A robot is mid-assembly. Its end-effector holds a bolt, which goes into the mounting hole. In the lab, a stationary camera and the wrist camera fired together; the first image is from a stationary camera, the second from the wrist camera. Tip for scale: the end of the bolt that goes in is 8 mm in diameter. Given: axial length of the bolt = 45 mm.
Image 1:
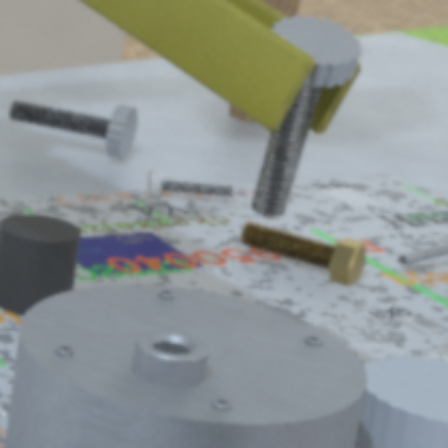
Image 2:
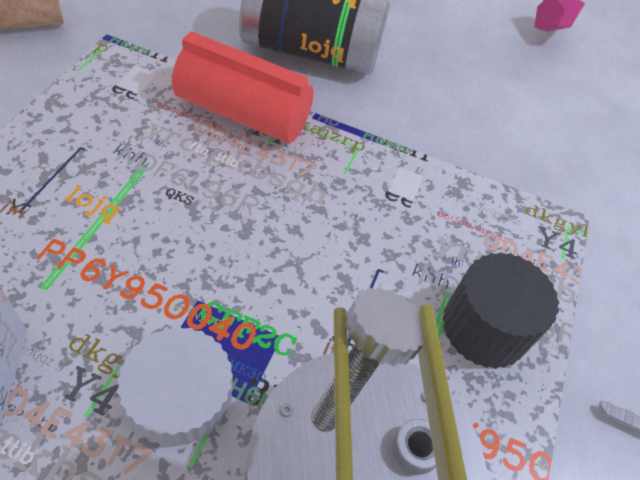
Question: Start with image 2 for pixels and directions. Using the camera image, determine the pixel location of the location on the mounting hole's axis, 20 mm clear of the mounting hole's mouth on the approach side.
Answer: (439,422)
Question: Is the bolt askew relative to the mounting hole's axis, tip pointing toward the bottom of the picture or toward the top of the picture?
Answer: down
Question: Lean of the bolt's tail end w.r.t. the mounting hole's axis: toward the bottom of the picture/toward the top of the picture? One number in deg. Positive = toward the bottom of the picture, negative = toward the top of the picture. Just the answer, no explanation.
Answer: -13
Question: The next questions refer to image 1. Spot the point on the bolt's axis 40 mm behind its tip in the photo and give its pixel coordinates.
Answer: (309,60)
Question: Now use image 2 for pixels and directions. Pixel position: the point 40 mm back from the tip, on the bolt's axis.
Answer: (382,331)
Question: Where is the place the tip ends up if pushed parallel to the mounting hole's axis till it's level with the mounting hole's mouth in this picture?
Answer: (313,445)
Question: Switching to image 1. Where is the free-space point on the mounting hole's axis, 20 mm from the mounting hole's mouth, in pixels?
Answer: (185,257)
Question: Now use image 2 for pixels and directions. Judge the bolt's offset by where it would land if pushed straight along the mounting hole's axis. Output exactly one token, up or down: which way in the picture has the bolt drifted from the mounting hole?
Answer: down
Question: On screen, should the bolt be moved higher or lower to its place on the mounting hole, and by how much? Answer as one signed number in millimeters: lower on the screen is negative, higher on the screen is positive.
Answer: +2.1 mm
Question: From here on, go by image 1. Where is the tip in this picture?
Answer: (267,209)
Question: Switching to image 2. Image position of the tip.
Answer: (322,420)
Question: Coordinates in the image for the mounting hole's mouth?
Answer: (421,443)
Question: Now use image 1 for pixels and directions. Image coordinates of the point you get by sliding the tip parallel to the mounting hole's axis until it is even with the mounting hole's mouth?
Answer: (250,306)
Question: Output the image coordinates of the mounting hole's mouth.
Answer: (171,344)
